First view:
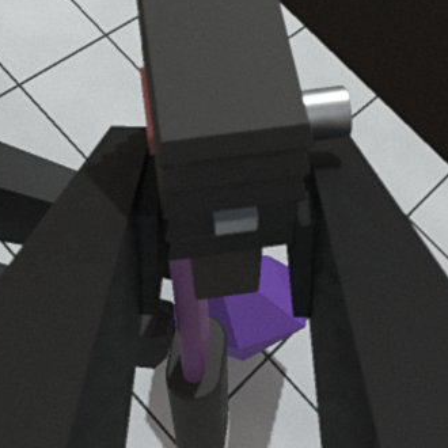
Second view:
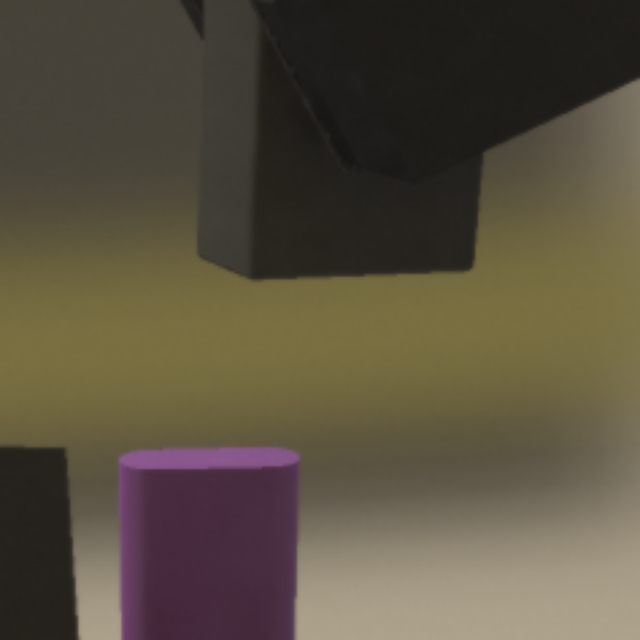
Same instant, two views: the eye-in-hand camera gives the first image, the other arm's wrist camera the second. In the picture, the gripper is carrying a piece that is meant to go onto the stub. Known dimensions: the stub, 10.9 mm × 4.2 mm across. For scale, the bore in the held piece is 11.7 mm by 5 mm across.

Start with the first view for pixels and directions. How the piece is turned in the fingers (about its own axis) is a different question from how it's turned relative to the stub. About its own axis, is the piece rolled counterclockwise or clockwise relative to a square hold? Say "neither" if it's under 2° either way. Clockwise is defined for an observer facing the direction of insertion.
counterclockwise
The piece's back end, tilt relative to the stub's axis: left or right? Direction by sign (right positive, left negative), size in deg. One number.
0.7
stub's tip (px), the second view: (209, 458)
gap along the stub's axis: 10.1 mm
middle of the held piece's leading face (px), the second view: (334, 264)
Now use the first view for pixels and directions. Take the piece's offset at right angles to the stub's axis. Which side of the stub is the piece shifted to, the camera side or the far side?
The camera side, 9.4 mm.
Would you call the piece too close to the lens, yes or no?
Yes
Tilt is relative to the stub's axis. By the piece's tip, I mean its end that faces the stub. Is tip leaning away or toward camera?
away
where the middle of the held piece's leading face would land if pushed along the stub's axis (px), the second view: (329, 425)
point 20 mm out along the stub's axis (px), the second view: (211, 109)
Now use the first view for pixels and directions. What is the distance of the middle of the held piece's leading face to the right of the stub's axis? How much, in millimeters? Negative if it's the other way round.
4.7
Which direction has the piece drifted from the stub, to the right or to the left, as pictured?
It has drifted to the right.
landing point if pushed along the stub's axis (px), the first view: (220, 277)
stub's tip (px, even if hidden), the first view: (184, 221)
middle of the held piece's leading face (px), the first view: (219, 244)
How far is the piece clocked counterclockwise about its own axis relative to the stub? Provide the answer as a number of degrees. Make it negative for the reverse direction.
16.7
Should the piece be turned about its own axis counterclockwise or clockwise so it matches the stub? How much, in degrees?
clockwise, 16.7°
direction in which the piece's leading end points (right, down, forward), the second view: [-0.03, 0.93, 0.37]
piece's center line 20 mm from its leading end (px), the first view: (219, 169)
